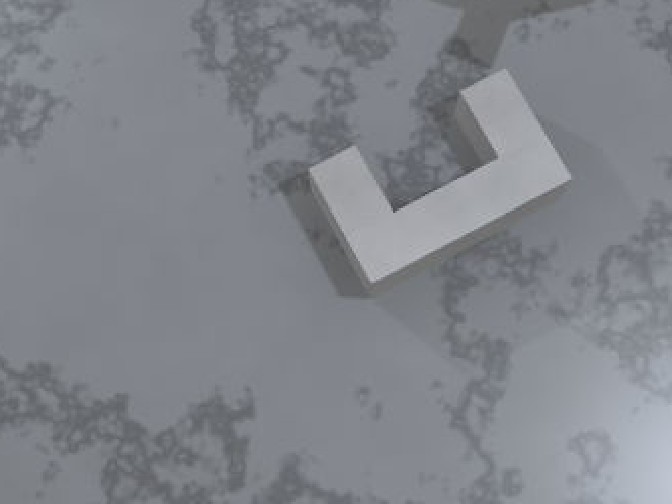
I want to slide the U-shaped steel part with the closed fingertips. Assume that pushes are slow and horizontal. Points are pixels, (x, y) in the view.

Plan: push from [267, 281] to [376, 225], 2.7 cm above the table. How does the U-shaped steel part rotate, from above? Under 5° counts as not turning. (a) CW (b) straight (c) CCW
b
